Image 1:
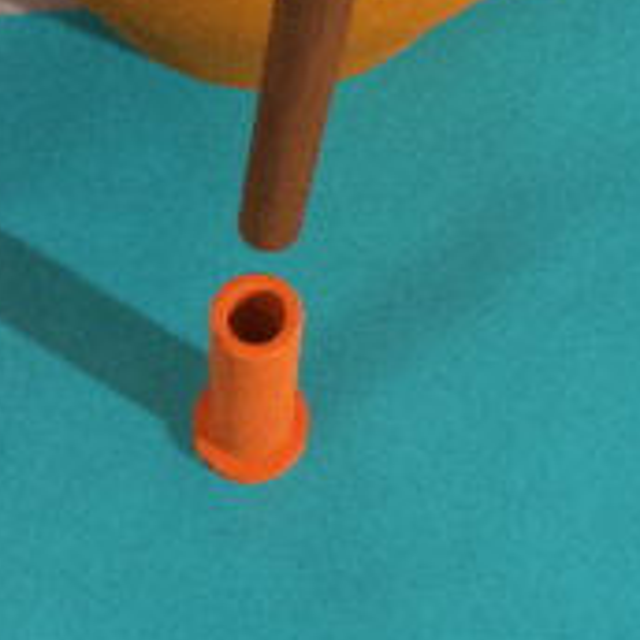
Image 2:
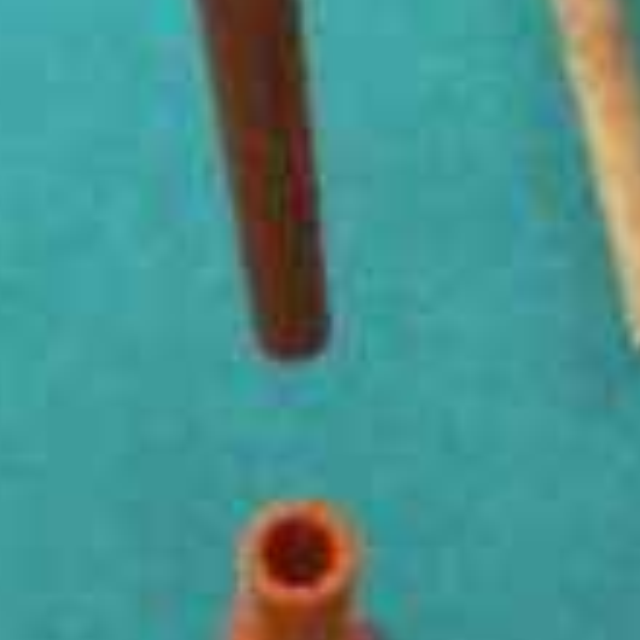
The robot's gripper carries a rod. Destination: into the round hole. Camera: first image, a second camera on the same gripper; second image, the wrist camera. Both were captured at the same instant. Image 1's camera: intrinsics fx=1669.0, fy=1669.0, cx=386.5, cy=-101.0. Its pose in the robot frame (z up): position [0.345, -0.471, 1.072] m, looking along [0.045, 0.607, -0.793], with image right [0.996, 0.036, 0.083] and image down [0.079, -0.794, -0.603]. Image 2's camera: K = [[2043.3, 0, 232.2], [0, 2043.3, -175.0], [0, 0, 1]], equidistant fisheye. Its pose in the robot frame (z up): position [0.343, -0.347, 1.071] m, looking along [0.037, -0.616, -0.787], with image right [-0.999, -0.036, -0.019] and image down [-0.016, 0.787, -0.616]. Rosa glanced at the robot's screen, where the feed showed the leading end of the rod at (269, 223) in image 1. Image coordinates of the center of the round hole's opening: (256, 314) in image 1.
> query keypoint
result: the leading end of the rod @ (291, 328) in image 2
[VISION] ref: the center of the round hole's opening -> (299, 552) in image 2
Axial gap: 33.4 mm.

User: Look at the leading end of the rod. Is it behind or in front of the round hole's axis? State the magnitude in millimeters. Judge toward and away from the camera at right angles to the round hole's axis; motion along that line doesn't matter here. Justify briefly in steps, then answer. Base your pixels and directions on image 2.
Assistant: Image 2: bottom at (291, 328), round hole at (299, 552)
Image 1: bottom at (269, 223), round hole at (256, 314)
Let g be the gap along the axis, d the offset away from image 2's camera, and s the offset to the right in image 2
s ≈ -0.9 mm
In image 2 it looks 15.8 mm out along the axis: 0.3 g + 0.95 d + 0.01 s = 15.8
In image 1 it looks 7.7 mm out along the axis: 0.39 g - 0.92 d + 0.03 s = 7.7
Solving: g = 33.9 mm, d = 6.0 mm
=> 6.0 mm behind
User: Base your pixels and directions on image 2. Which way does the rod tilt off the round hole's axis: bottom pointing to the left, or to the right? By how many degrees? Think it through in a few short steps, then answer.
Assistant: Bottom at (291, 328)
30 mm back along its center line: (262, 112)
If it were straight, that would be at (294, 115)
The difference has a component of 31.7 px to the left
At about 17.47 px/mm, that's 31.7 / 17.47 = 1.8 mm
Its rear end leans asin(1.8 / 30) = 3° that way, so its bottom points to the right
=> 3° right
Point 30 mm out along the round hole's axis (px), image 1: (263, 179)
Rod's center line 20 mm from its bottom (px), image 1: (292, 109)
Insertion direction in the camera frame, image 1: [-0.08, 0.60, 0.79]
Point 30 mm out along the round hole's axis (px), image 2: (303, 423)
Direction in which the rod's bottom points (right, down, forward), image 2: [0.08, 0.62, 0.78]
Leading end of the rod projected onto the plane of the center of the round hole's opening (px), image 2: (289, 486)
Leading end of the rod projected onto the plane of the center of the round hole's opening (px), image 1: (260, 369)
